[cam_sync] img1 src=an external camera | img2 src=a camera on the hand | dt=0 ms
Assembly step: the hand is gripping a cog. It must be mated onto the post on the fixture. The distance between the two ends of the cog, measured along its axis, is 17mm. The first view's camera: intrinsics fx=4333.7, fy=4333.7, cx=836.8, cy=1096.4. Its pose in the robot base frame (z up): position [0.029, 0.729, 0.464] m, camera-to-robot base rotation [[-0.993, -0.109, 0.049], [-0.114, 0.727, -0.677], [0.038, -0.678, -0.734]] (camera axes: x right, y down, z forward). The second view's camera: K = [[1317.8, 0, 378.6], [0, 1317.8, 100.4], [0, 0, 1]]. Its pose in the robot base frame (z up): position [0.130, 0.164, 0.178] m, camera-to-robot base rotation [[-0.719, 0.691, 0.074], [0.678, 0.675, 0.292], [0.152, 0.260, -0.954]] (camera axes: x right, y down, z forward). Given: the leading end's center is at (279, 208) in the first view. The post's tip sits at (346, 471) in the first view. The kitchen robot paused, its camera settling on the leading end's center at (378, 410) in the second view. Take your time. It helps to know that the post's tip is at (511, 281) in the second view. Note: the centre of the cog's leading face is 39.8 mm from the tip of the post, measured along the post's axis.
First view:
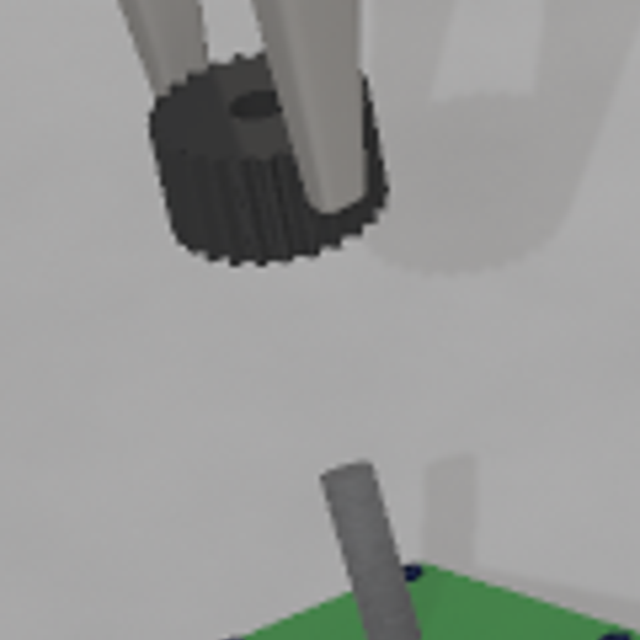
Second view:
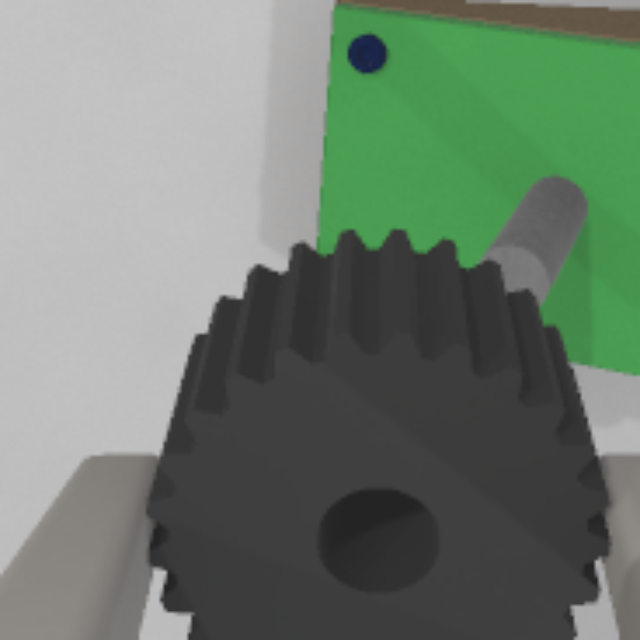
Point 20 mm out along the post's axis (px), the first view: (309, 345)
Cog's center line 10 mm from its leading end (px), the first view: (267, 148)
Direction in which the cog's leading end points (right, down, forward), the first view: [0.10, 0.74, 0.67]
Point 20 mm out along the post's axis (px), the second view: (468, 353)
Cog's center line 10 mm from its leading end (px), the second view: (378, 481)
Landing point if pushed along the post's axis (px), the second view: (487, 252)
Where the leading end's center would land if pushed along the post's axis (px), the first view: (353, 462)
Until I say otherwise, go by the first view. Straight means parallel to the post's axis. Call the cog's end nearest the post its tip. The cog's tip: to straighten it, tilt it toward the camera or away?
Toward, by 18°.
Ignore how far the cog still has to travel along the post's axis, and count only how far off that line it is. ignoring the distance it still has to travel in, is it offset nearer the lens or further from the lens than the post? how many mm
further from the lens, 4 mm
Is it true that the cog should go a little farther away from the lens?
No
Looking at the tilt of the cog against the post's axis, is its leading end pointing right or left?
Left
